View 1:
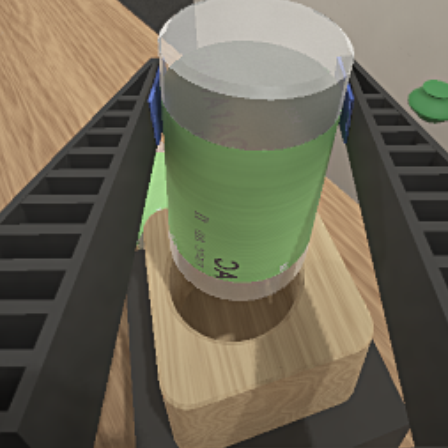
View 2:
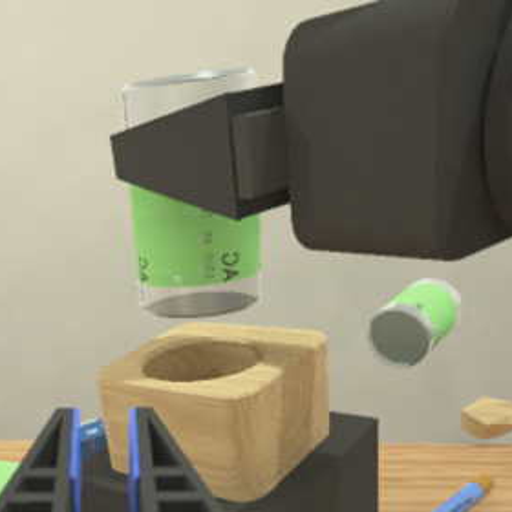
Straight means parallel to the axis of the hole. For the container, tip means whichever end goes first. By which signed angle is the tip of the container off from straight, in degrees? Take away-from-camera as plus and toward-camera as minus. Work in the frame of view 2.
-2.2°
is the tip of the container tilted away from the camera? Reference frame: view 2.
no
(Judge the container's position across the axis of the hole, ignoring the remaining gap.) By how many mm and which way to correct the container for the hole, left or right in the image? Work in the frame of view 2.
2.2 mm left
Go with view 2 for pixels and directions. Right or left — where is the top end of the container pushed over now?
It is pushed over to the right.
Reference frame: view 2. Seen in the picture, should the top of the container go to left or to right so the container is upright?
left
